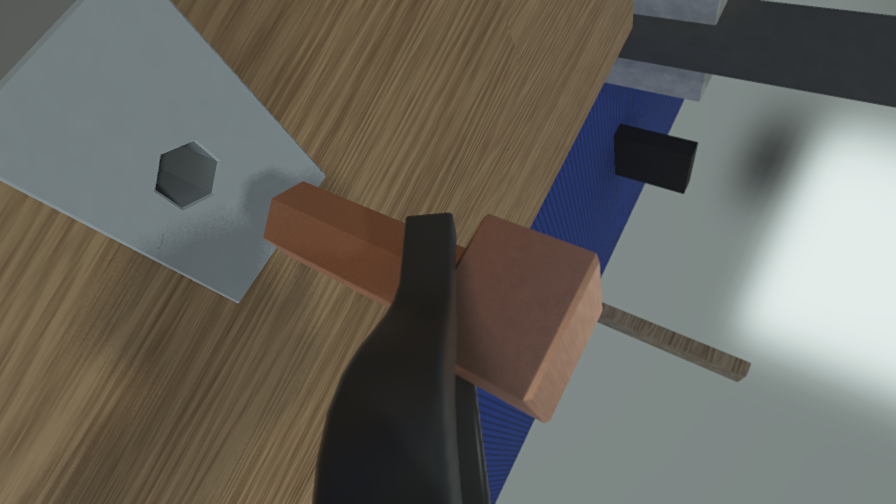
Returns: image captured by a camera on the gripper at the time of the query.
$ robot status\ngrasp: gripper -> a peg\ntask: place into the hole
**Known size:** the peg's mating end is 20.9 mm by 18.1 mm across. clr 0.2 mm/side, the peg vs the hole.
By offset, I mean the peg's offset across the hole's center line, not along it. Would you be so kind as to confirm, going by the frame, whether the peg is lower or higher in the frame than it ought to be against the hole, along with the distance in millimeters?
Higher, 1.6 mm
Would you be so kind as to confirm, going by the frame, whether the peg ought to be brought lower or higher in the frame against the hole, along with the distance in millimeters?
Lower, 1.6 mm
